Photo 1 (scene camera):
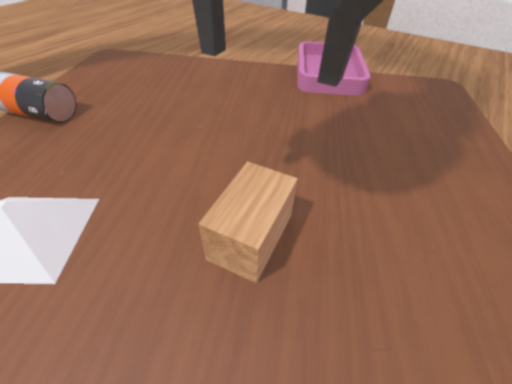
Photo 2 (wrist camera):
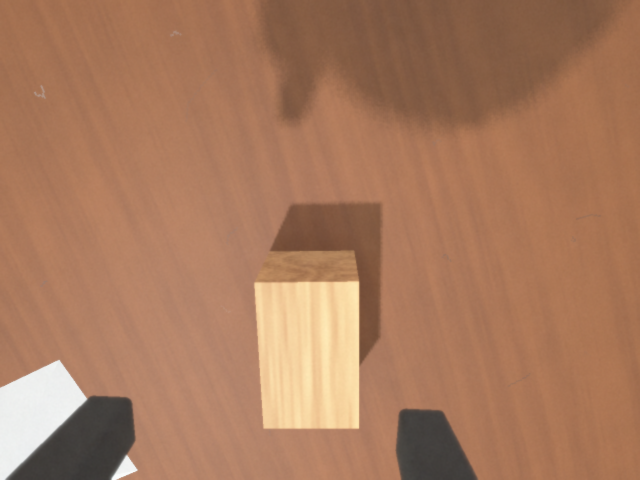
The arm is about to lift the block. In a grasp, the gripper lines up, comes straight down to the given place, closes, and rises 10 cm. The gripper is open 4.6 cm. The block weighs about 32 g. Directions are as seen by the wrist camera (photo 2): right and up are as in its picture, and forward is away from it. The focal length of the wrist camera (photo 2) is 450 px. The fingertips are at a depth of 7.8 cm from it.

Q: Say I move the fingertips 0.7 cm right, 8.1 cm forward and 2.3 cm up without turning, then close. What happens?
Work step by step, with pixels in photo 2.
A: Open fingertips: [247, 264] and [377, 268]
Their height above the table: 0.9 cm
Way in: clear.
The fingers overlap it by 2.4 cm from their tips.
Width at the pads: 3.1 cm
Once gripped, the pads press on it head-on.
Weight: about 32 g
Center of mass: [311, 334], 2.4 cm horizontally from the middle of where it's gripped
The pads can hold that.
Answer: It's held firmly, and lifts cleanly.

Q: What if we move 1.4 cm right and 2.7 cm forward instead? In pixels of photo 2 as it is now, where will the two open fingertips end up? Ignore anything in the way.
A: [240, 375] and [437, 383]

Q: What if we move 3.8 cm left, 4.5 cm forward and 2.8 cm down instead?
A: [62, 458] and [228, 465]

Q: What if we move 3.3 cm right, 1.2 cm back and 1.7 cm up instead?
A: [324, 338] and [636, 350]
